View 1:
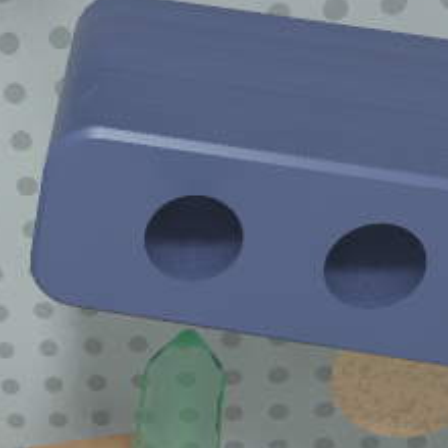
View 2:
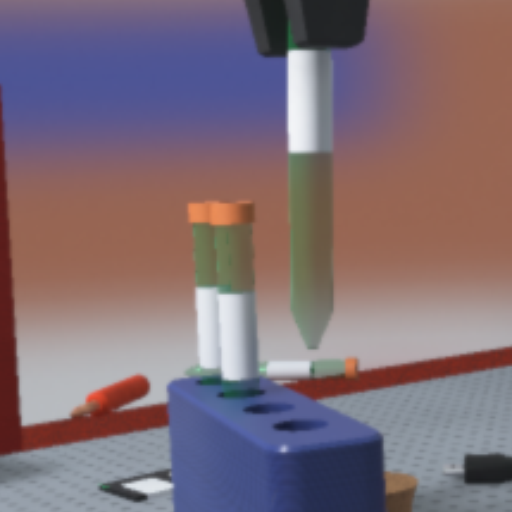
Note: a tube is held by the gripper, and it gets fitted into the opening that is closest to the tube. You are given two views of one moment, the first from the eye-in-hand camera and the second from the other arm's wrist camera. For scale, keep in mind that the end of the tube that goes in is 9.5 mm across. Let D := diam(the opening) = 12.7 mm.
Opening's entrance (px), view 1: [193, 239]
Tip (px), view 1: [189, 336]
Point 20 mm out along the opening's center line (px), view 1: [189, 323]
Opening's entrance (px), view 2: [300, 425]
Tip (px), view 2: [312, 348]
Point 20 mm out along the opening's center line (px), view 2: [296, 335]
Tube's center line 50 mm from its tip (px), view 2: [310, 123]
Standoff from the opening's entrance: 16.7 mm
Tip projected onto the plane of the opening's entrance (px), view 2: [315, 422]
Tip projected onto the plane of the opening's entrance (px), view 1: [192, 265]
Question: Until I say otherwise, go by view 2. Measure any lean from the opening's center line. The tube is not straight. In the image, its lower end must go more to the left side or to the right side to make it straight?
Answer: right
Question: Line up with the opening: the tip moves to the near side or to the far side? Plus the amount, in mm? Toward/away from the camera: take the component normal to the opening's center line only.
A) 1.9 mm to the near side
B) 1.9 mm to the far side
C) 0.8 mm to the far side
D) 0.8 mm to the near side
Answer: A
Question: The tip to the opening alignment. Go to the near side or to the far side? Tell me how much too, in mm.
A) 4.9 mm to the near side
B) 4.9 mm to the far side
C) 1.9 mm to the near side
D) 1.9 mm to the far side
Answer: C
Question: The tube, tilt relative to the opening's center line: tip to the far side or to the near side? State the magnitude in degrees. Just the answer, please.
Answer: Far side, 2 deg
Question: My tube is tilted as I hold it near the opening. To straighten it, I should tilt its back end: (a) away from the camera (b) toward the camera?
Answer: a
